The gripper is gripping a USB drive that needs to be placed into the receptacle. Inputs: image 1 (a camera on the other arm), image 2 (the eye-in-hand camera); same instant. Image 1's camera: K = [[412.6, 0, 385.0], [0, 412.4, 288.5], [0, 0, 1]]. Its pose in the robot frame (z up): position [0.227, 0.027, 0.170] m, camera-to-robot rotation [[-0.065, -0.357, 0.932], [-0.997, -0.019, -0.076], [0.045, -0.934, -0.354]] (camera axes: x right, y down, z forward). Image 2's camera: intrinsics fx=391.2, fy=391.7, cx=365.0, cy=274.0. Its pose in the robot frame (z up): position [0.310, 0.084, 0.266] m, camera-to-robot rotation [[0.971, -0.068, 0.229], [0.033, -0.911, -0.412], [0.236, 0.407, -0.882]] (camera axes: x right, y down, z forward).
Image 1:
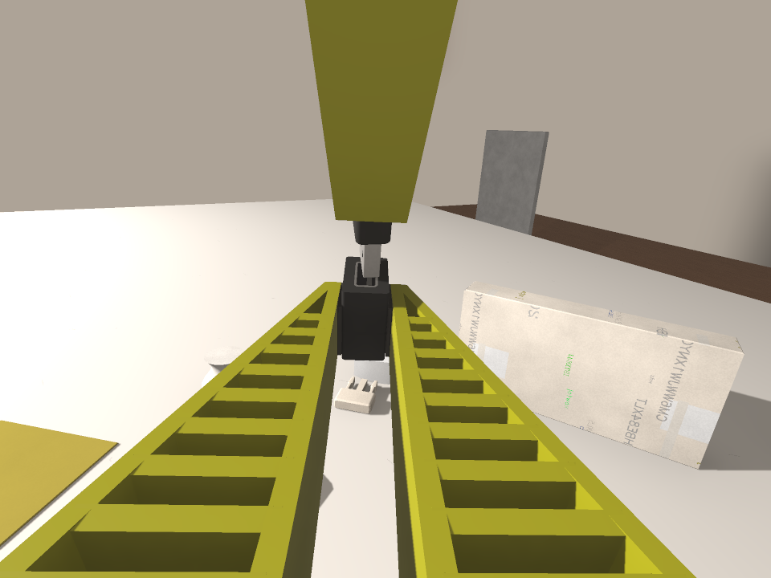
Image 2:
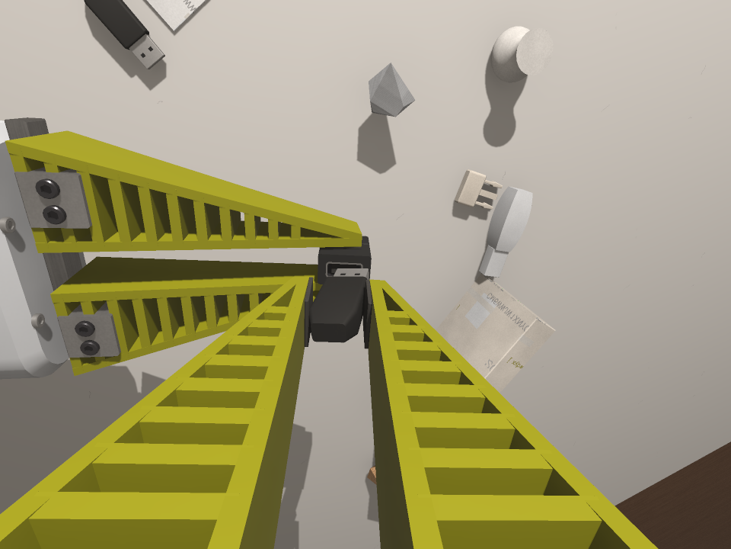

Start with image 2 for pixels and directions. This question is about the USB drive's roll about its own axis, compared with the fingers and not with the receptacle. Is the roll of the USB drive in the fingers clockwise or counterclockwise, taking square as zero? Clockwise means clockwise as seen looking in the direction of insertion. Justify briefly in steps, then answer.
Across its tip, its midline runs from x=337, y=273 to x=368, y=273
Square in the fingers, that would run from x=337, y=271 to x=368, y=275
So it's rolled about 7° counterclockwise
So: Counterclockwise

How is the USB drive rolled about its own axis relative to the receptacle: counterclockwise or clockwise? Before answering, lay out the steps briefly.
Across its tip, its midline runs from x=337, y=273 to x=368, y=273
Matched to the receptacle, that would run from x=337, y=271 to x=368, y=275
So it's rolled about 7° counterclockwise
So: Counterclockwise

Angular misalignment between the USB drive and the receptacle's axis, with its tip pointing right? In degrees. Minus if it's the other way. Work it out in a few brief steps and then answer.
Tip at x=353, y=273
30 mm back along its center line: x=337, y=312
If it were straight, that would be at x=354, y=314
The difference has a component of 17.3 px left
At about 3.26 px/mm, that's 17.3 / 3.26 = 5.3 mm
Its back end leans asin(5.3 / 30) = 10° that way, so its tip points right
So: 10
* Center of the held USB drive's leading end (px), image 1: x=369, y=264
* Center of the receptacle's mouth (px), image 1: x=366, y=273
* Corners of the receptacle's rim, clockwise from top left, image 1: x=357, y=262, x=375, y=263, x=375, y=286, x=356, y=285
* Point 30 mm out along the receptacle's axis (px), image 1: x=370, y=166
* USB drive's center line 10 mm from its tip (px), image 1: x=370, y=235
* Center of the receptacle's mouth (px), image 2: x=344, y=270
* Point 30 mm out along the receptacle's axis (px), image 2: x=343, y=309
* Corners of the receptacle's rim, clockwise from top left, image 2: x=327, y=263, x=361, y=264, x=360, y=277, x=327, y=275
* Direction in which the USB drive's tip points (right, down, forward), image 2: [0.14, -0.40, 0.91]
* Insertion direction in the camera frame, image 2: [-0.04, -0.41, 0.91]
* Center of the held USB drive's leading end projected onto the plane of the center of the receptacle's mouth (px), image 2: x=353, y=272
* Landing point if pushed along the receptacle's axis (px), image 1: x=368, y=267

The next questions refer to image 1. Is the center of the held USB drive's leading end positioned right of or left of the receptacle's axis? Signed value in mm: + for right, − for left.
0.7

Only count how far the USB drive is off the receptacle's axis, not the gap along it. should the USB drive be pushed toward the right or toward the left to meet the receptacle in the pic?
toward the left
